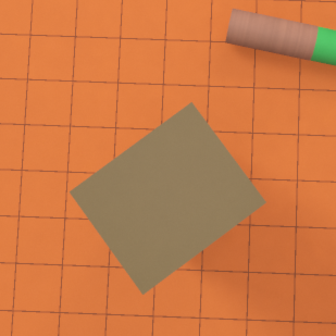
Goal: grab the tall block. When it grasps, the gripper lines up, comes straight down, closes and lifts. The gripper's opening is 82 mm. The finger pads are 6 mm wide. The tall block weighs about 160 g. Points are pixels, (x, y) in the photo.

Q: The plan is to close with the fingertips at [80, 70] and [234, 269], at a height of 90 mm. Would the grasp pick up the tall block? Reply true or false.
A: true
